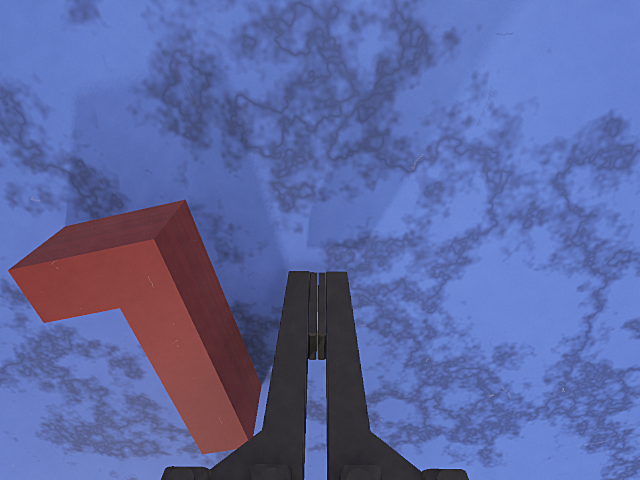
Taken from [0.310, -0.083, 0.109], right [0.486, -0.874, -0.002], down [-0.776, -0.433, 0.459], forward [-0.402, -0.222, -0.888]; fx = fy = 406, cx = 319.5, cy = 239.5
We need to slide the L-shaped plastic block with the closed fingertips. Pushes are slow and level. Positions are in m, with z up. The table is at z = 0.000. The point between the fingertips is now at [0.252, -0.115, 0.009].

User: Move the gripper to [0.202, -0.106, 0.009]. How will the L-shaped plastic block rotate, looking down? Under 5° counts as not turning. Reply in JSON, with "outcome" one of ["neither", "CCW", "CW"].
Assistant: {"outcome": "CW"}

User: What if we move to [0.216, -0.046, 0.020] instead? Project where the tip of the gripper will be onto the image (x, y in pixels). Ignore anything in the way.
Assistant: [27, 299]
